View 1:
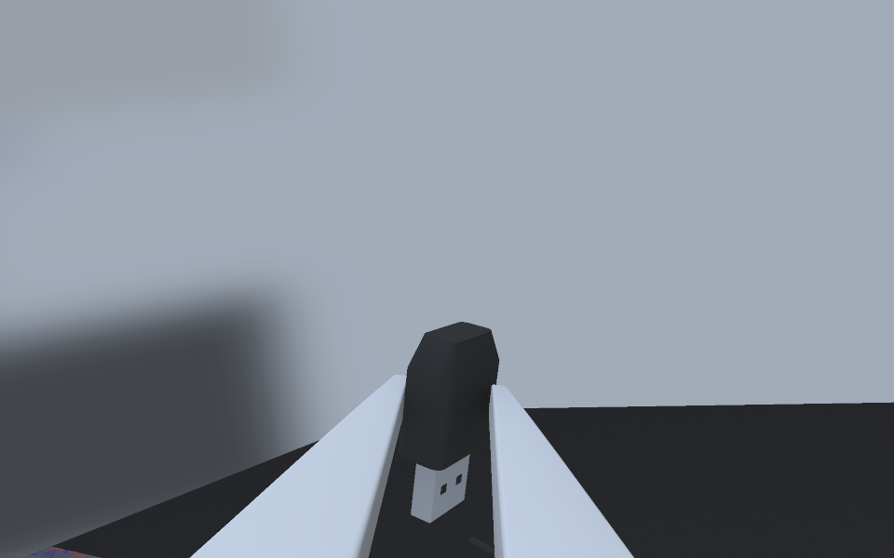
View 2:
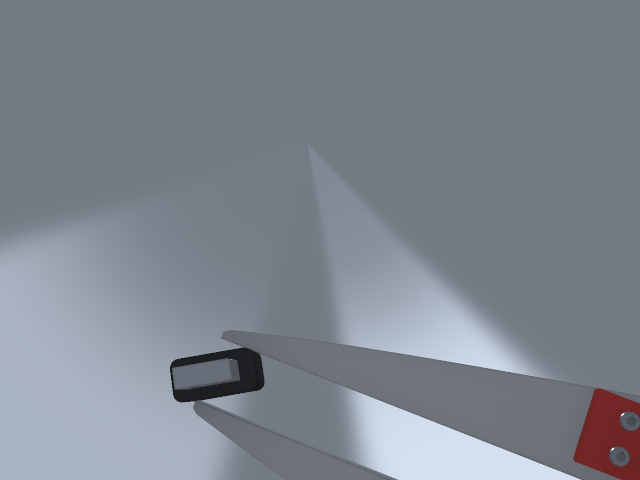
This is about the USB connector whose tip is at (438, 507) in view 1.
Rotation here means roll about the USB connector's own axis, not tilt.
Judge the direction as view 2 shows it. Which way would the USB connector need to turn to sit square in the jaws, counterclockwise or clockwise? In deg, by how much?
Clockwise, 31 deg
